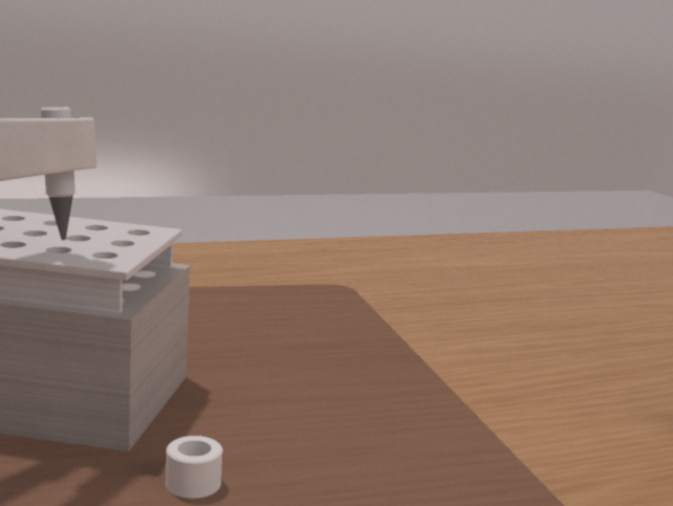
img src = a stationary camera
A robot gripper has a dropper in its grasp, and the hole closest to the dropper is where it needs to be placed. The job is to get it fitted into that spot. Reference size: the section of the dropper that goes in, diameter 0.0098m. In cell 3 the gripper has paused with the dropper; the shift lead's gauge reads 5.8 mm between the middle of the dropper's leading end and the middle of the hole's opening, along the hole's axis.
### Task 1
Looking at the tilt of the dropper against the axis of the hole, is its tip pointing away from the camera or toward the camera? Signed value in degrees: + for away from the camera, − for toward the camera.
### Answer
-8
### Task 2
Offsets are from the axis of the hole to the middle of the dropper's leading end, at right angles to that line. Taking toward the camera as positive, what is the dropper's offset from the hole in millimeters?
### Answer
5 mm
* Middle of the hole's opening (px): (58, 249)
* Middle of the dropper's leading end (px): (63, 240)
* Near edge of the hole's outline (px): (58, 253)
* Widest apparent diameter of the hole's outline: 26 px
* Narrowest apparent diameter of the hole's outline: 7 px
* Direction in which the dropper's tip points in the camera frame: [0.01, 0.99, 0.16]
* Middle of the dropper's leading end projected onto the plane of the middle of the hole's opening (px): (63, 253)
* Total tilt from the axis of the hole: 8°
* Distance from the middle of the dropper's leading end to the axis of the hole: 6 mm
